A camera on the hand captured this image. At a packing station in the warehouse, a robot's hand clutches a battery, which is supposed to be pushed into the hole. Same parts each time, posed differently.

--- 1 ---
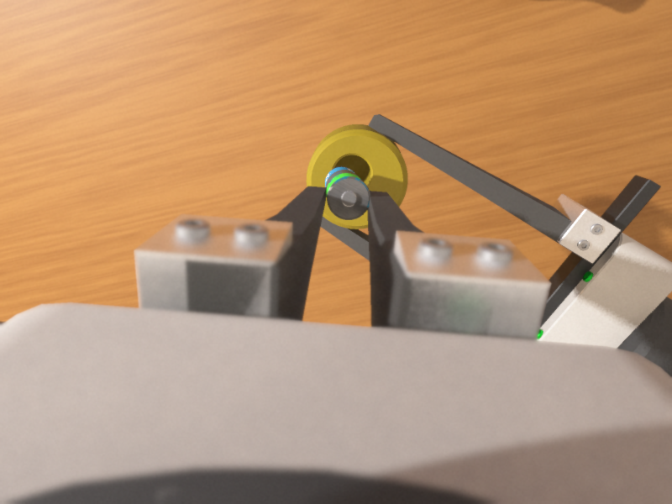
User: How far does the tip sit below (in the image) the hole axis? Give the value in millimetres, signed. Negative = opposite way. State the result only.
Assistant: 1.7
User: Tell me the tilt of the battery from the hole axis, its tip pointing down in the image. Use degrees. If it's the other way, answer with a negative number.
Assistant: 8

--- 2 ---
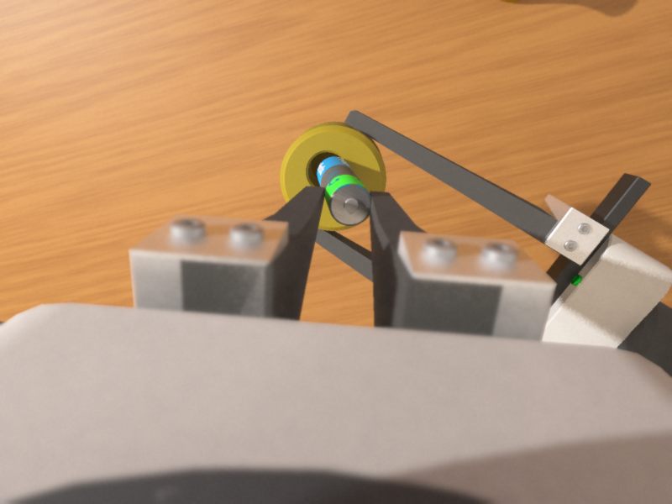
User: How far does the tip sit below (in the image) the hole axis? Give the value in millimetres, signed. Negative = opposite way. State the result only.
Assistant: 0.2
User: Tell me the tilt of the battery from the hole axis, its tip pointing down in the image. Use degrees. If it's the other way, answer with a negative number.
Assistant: -1

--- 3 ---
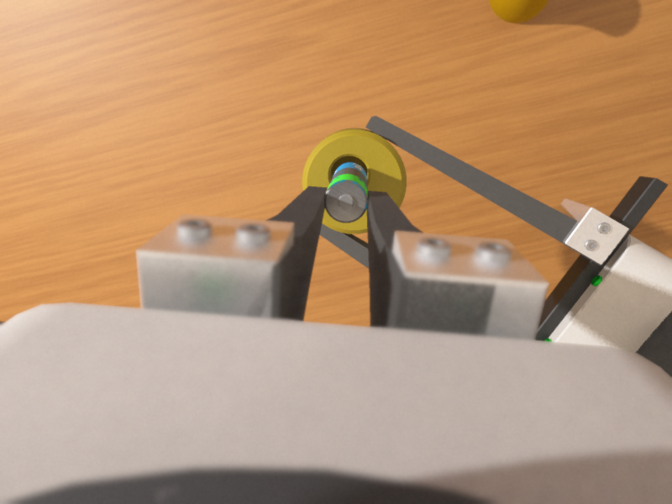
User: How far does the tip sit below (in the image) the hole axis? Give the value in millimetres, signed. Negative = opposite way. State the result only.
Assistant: 0.9
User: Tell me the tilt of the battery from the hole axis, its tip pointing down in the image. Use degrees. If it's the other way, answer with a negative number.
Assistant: 0

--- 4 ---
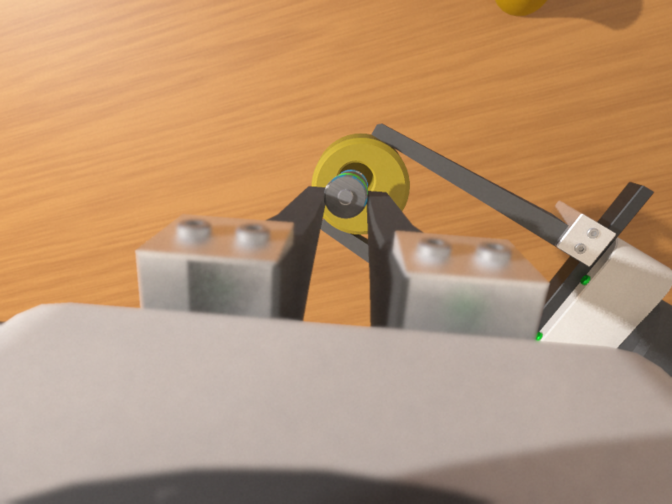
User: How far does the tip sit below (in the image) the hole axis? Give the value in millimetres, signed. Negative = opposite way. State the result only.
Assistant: -1.0
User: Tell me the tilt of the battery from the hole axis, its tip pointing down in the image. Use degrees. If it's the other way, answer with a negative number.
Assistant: 9

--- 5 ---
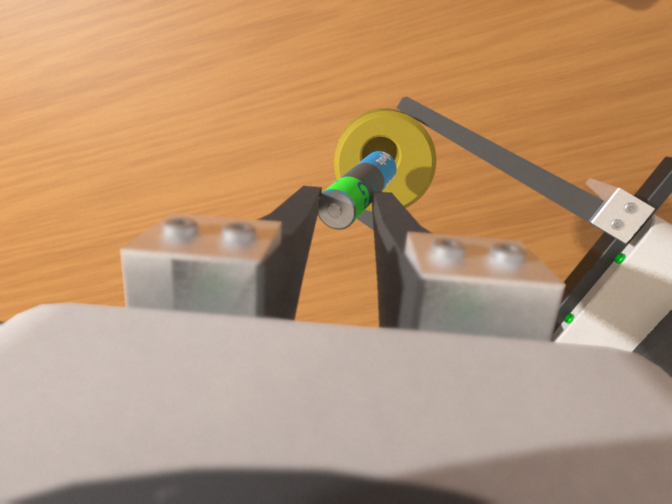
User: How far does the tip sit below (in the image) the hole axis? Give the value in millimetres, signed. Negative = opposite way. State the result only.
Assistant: 2.5
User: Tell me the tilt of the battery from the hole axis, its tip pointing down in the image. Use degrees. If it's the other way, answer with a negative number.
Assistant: -6

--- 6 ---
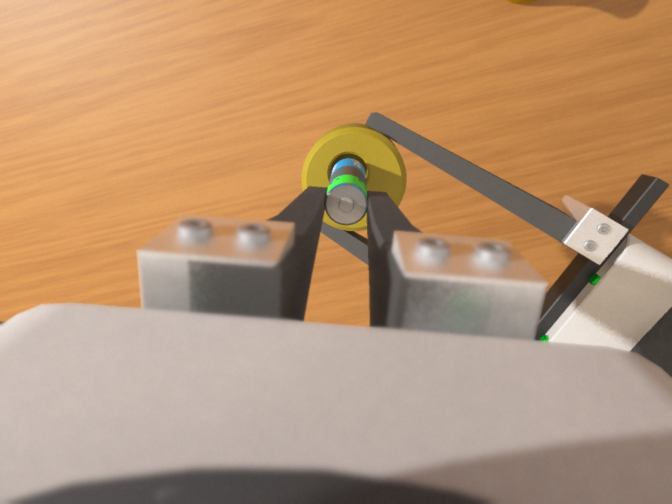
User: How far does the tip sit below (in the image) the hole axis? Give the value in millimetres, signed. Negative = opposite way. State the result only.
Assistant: 0.0
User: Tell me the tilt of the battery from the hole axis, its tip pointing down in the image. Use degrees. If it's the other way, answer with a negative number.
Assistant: 0

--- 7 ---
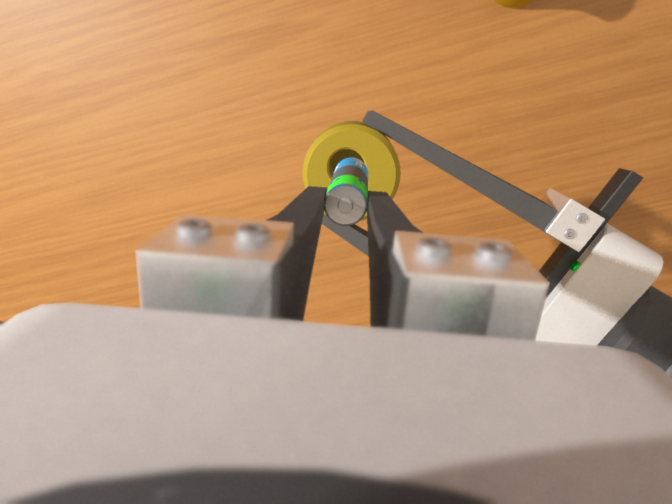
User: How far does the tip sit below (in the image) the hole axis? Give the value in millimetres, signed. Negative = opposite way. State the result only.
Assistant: -0.6
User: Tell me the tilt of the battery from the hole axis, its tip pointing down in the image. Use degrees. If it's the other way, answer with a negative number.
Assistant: -1

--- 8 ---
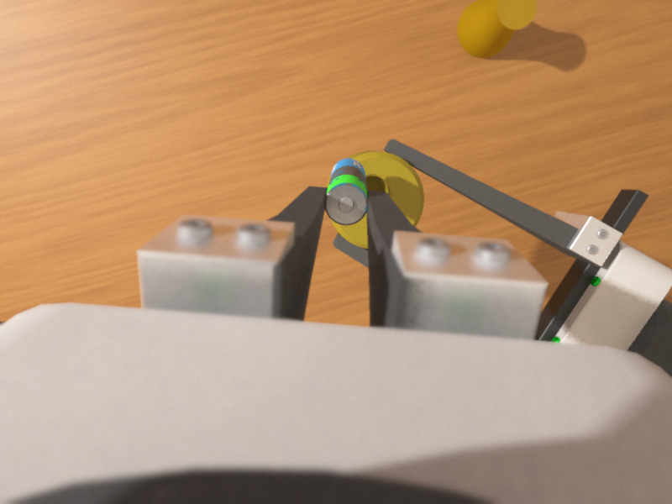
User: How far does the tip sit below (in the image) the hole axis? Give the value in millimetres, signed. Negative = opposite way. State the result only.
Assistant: -10.0
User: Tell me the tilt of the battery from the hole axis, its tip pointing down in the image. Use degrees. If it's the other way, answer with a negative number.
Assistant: -7
